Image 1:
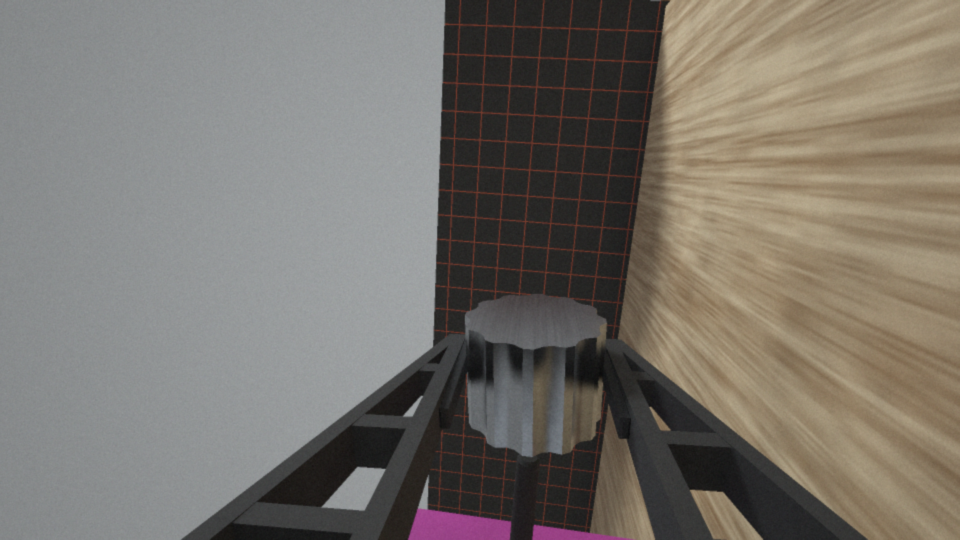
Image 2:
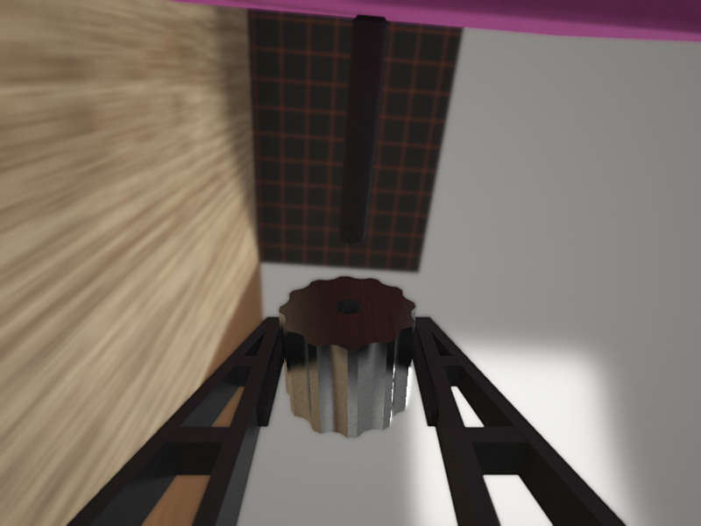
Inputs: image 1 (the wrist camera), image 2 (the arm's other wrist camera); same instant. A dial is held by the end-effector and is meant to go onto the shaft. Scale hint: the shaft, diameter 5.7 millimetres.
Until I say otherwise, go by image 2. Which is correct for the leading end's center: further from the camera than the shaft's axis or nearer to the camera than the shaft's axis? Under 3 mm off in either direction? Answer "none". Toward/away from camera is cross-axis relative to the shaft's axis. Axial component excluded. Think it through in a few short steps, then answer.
Image 2: leading end at (347, 306), shaft at (351, 239)
Image 1: leading end at (532, 410), shaft at (528, 456)
Let g be the gap along the axis, d the offset away from image 2's camera, and s the offset to the right in image 2
s ≈ 0.4 mm
In image 2 it looks 14.5 mm out along the axis: 0.88 g - 0.48 d = 14.5
In image 1 it looks 9.7 mm out along the axis: 0.84 g + 0.55 d - 0.05 s = 9.7
Solving: g = 14.2 mm, d = -4.1 mm
So: Nearer
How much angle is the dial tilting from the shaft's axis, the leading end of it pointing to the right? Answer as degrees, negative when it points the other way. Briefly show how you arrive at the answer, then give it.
Leading end at (347, 306)
20 mm back along its center line: (348, 378)
If it were straight, that would be at (342, 370)
The difference has a component of 6.6 px to the right
At about 4.12 px/mm, that's 6.6 / 4.12 = 1.6 mm
Its tail end leans asin(1.6 / 20) = 5° that way, so its leading end points to the left
So: -5
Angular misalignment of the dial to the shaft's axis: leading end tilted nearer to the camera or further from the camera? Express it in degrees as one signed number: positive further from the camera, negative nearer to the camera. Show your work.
Leading end at (347, 306)
20 mm back along its center line: (348, 378)
If it were straight, that would be at (342, 370)
The difference has a component of 7.5 px nearer to the camera
At about 3.21 px/mm, that's 7.5 / 3.21 = 2.3 mm
Its tail end leans asin(2.3 / 20) = 7° that way, so its leading end points further from the camera
So: 7
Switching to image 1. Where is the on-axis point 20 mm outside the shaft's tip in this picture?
(536, 379)
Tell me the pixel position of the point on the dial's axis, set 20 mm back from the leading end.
(533, 328)
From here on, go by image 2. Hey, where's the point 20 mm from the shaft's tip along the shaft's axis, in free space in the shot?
(345, 314)
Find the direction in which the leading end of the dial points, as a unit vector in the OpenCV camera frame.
[0.00, -0.91, -0.43]
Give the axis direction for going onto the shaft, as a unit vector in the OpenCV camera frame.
[0.07, -0.85, -0.53]
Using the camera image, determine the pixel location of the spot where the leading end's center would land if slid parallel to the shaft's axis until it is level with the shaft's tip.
(353, 249)
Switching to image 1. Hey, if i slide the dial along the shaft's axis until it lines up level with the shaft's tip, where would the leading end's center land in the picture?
(527, 467)
